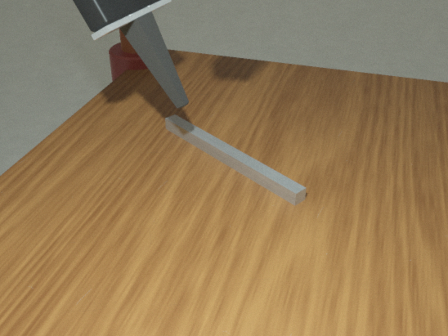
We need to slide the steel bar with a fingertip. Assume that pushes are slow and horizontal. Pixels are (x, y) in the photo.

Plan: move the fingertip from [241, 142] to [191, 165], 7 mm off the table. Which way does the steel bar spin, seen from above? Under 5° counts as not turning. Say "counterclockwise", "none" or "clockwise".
counterclockwise
